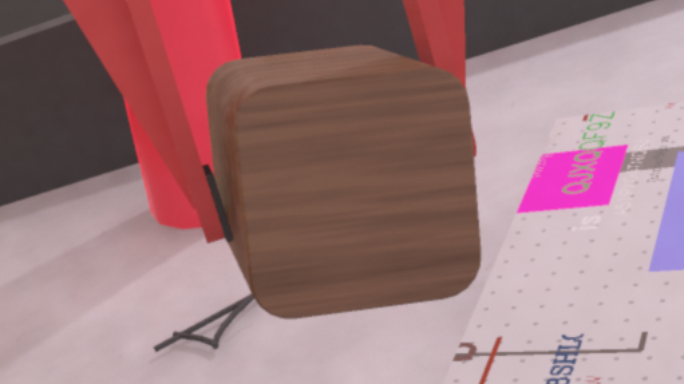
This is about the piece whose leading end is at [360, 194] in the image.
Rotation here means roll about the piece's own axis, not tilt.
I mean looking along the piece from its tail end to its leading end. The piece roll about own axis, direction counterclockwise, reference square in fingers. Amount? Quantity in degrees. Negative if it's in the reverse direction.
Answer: 11
